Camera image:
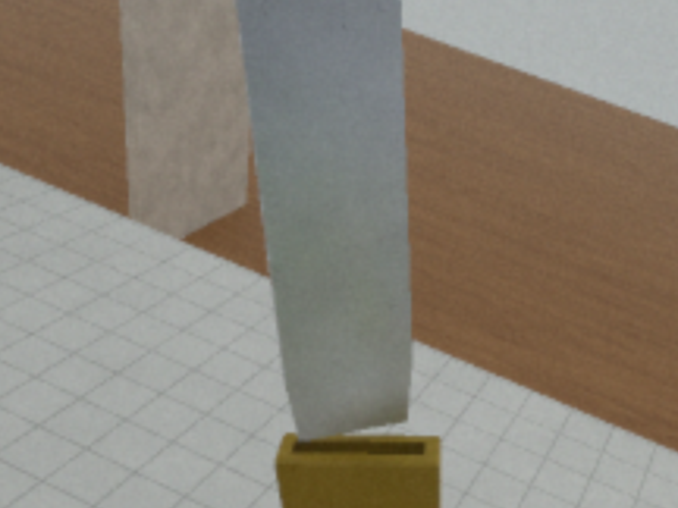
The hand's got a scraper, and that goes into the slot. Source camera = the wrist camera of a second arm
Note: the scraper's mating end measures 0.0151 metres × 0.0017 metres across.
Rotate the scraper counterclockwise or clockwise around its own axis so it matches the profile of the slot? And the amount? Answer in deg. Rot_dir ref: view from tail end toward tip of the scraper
clockwise, 23°
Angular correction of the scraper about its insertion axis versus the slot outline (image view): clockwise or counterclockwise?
clockwise
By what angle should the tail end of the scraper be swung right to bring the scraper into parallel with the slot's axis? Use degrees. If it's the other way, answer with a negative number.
-1
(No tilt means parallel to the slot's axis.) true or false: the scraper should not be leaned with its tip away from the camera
false
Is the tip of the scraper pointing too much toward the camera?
Yes
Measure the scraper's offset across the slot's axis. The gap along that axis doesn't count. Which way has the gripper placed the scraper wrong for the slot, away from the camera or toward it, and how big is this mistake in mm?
Away from the camera, 2 mm.
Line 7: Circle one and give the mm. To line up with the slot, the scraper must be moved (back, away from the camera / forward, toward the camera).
Forward, toward the camera, 2 mm
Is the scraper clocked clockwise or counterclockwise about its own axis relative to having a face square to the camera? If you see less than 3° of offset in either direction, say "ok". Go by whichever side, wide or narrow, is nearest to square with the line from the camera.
counterclockwise
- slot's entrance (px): (358, 447)
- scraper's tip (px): (353, 430)
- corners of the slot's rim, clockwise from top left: (294, 440), (425, 442), (424, 454), (291, 452)
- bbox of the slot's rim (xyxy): [291, 440, 425, 454]
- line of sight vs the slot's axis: 54°
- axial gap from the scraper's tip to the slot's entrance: 1 mm
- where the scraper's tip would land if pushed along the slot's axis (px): (354, 438)
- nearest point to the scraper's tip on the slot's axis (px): (358, 438)
